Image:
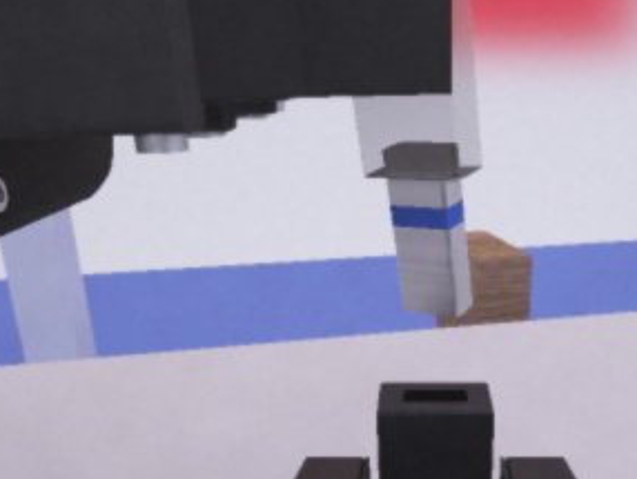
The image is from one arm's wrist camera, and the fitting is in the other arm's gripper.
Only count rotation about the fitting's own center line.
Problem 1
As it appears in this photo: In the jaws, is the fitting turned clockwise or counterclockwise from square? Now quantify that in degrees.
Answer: Clockwise, 32°

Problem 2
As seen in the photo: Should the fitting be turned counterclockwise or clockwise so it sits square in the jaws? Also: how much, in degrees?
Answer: Counterclockwise, 32°

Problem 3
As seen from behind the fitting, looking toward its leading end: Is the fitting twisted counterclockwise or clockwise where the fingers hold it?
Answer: Clockwise

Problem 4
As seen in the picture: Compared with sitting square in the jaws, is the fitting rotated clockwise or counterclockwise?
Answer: Clockwise
